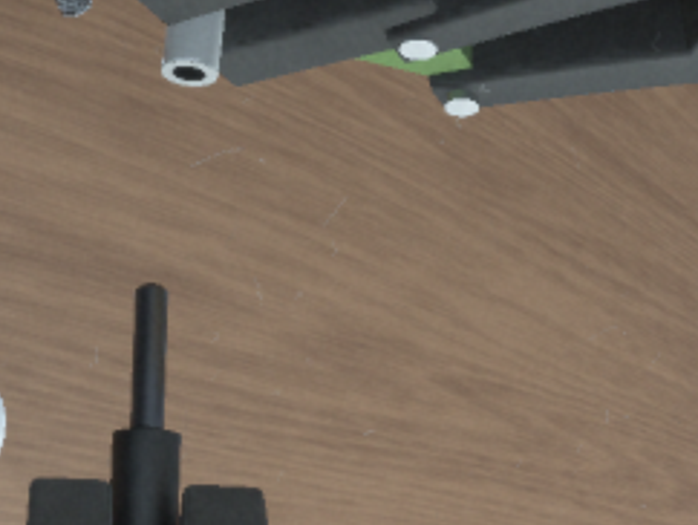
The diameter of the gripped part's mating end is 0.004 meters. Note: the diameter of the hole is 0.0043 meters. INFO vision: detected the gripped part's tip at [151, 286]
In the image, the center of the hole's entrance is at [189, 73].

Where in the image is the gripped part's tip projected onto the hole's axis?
[162, 280]

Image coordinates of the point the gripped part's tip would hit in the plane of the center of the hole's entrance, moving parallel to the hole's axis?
[178, 82]

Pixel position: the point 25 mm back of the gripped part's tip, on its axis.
[144, 493]

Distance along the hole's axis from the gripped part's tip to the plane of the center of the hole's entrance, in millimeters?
27.4 mm

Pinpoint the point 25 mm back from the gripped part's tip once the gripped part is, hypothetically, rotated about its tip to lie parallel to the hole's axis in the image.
[124, 492]

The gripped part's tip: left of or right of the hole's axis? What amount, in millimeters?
Left, 1.1 mm

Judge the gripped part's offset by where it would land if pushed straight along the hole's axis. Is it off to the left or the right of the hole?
left

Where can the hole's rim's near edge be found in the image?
[190, 65]

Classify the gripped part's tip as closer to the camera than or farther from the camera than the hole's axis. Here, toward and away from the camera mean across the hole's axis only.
Farther

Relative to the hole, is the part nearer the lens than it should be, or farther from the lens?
Farther

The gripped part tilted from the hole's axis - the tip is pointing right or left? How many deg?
Left, 5 degrees

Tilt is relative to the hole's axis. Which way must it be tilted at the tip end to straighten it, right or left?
right
